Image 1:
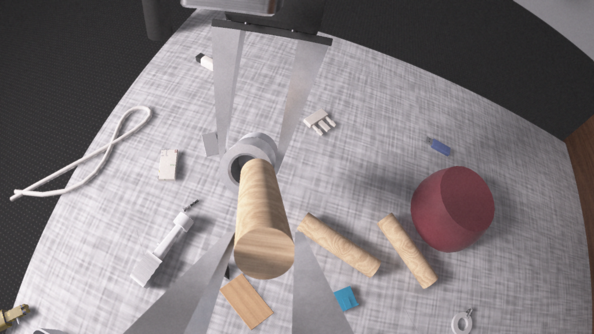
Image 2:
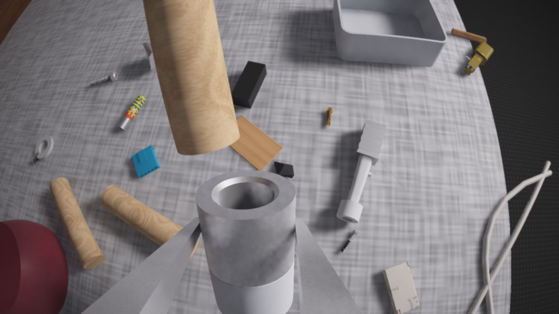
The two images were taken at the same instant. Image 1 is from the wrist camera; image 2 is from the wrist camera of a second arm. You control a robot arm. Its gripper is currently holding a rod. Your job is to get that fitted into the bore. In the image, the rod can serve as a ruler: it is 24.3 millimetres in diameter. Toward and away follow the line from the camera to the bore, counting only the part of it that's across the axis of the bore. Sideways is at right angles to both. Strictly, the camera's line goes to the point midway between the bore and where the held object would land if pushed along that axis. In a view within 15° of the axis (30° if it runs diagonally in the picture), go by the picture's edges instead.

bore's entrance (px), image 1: (245, 171)
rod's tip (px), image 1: (257, 175)
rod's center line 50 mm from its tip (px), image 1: (260, 203)
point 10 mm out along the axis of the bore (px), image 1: (243, 174)
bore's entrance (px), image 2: (245, 191)
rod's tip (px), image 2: (208, 142)
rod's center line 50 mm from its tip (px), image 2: (179, 9)
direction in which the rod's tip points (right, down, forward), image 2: [0.16, 0.91, 0.38]
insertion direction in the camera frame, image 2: [0.00, 0.92, 0.39]
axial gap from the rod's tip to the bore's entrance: 24.0 mm
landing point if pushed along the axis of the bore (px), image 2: (214, 198)
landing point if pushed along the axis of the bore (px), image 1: (261, 166)

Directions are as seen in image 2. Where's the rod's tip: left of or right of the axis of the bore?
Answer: left

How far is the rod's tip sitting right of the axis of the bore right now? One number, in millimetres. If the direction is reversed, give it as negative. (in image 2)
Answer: -13.0

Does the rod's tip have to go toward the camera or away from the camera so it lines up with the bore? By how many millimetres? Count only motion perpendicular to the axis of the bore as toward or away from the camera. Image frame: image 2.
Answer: away, 3.3 mm

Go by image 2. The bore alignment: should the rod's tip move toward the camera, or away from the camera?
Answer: away
